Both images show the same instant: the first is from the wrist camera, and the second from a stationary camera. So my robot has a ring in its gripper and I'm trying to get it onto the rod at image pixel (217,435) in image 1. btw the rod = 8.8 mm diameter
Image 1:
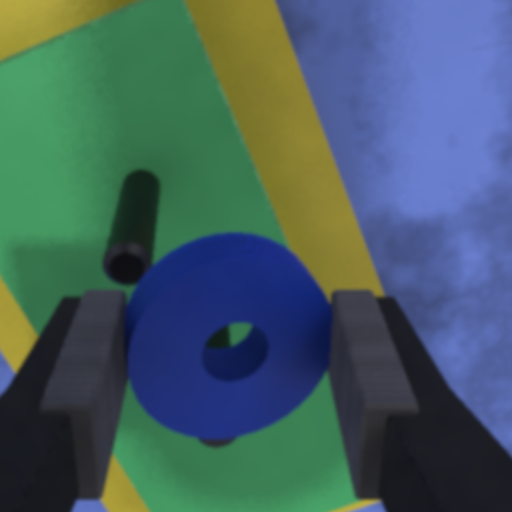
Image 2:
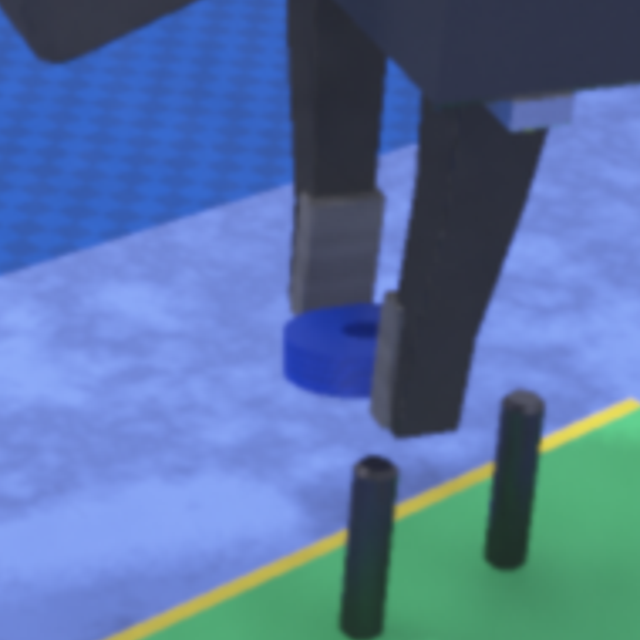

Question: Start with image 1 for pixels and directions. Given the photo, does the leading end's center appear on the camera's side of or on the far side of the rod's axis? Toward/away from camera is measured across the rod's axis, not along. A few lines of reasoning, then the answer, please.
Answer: Image 1: leading end at (222, 321), rod at (217, 435)
Image 2: leading end at (368, 371), rod at (524, 397)
Let g be the gap along the axis, d the offset away from image 1's camera, and s the offset to the right in image 1
s ≈ 2.2 mm
In image 1 it looks -17.3 mm out along the axis: 0.69 g + 0.73 d - 0.01 s = -17.3
In image 2 it looks -29.7 mm across the axis (right is positive): 0.85 d - 0.53 s = -29.7
Solving: g = 10.5 mm, d = -33.6 mm
=> camera's side
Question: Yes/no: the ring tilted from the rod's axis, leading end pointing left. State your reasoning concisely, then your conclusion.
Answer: Leading end at (222, 321)
10 mm back along its center line: (237, 358)
If it were straight, that would be at (225, 360)
The difference has a component of 12.0 px right
At about 6.64 px/mm, that's 12.0 / 6.64 = 1.8 mm
Its rear end leans asin(1.8 / 10) = 10° that way, so its leading end points left
=> yes
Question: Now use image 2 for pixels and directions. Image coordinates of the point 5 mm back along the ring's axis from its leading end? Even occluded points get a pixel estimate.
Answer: (368, 347)
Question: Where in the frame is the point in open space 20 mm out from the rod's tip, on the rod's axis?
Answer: (535, 306)
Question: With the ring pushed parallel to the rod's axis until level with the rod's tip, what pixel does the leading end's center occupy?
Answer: (364, 418)
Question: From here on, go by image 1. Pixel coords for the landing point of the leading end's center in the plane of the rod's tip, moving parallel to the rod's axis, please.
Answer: (219, 288)
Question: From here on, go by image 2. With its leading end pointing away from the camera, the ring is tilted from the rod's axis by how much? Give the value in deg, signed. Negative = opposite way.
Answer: -9
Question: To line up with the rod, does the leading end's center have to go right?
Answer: yes
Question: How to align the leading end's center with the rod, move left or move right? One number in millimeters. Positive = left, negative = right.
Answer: -30.1
